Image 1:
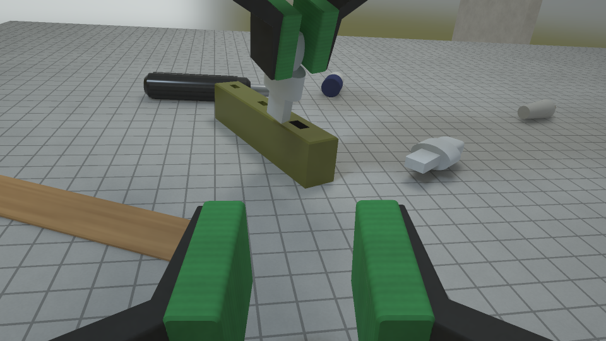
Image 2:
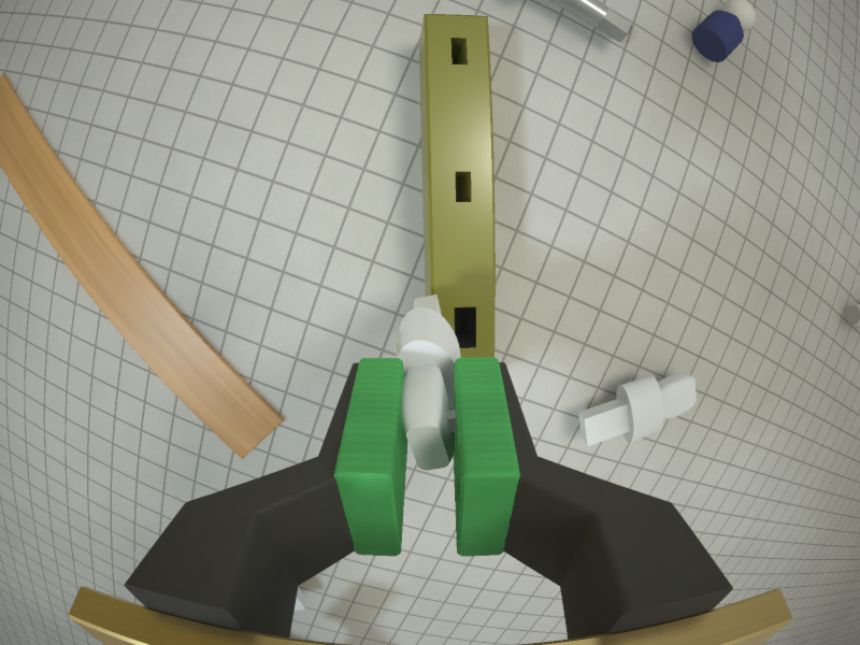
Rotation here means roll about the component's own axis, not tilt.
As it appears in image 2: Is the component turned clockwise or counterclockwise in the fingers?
Counterclockwise
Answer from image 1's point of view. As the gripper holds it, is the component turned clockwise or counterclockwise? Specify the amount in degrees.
12 degrees counterclockwise
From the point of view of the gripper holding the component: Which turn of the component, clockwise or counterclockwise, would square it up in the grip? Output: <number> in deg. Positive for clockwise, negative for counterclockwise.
12
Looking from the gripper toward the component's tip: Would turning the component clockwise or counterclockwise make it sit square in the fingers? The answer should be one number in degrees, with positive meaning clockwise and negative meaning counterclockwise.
12
